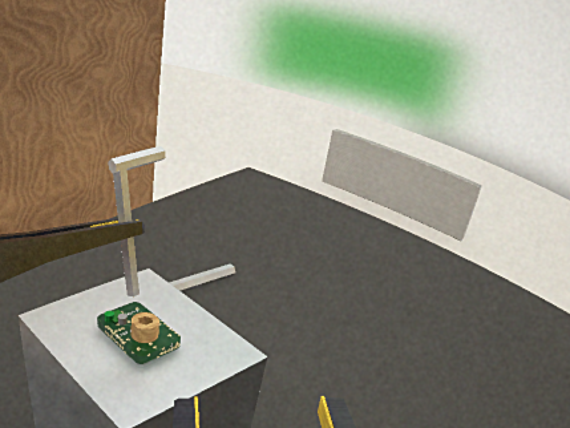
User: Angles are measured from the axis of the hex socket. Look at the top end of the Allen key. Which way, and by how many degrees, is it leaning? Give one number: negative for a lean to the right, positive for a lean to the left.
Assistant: +7°
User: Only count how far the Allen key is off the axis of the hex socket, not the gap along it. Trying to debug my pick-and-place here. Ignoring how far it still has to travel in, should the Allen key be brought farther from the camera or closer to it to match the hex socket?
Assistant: Farther
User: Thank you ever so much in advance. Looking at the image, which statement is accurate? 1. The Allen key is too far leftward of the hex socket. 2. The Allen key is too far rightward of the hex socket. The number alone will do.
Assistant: 1
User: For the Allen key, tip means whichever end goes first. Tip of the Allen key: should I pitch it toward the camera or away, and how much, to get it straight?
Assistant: Away, 3°
